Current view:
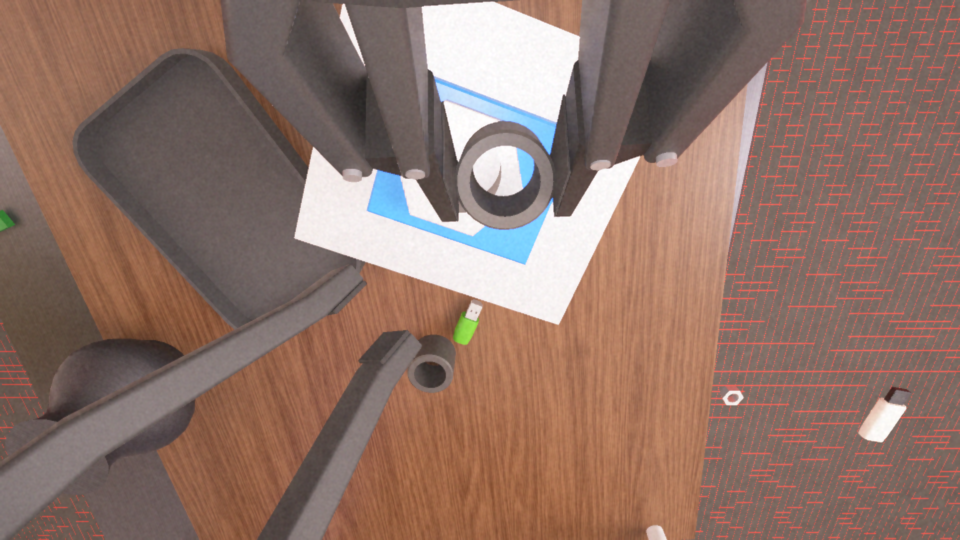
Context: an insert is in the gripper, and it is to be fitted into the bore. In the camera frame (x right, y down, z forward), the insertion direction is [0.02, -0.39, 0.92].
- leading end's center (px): [503, 166]
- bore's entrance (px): [459, 172]
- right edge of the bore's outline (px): [501, 172]
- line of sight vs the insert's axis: 10.7°
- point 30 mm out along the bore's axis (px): [453, 190]
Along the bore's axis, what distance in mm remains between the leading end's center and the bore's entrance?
Hard to tell from nearly end-on: probably 4 to 23 mm. A side view would help.
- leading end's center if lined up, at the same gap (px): [458, 175]
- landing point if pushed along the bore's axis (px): [503, 163]
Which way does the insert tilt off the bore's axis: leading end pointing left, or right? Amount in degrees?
right, 0.3°
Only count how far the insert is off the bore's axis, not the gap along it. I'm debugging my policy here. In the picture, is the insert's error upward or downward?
Upward
